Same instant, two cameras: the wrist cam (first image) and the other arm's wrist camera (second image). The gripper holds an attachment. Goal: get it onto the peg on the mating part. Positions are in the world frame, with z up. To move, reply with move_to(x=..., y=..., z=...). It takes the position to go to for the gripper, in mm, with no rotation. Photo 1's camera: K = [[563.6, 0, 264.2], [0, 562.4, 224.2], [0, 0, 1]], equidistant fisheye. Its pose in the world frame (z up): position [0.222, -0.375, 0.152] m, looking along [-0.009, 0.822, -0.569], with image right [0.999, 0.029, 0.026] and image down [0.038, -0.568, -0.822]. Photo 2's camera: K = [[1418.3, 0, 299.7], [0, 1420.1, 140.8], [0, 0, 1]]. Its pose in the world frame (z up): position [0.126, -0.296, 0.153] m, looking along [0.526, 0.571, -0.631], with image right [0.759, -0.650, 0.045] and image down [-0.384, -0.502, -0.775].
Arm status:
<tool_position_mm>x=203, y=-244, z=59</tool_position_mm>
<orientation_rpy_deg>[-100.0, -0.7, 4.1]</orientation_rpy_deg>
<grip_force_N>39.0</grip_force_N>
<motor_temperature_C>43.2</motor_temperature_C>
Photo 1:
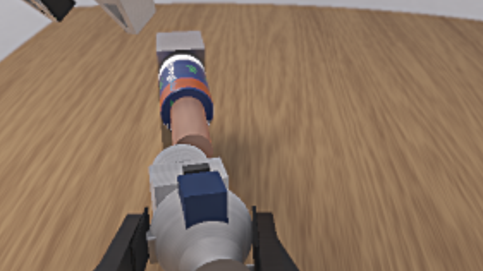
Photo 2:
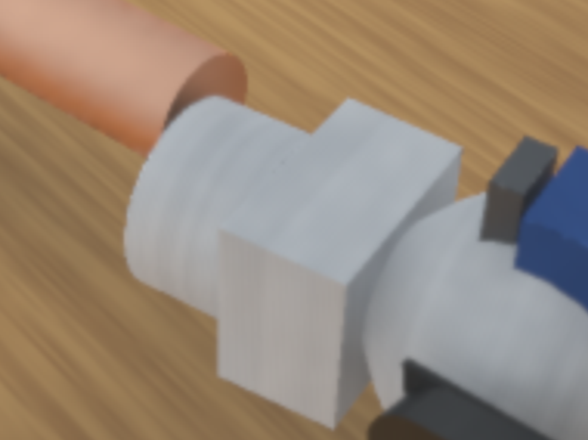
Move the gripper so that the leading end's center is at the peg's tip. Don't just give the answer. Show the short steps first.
Now at x=203, y=-244, z=59
Move by x=5, y=2, z=6
x: 203 + 5 = 208
y: -244 + 2 = -242
z: 59 + 6 = 65
So: move_to(x=208, y=-242, z=65)
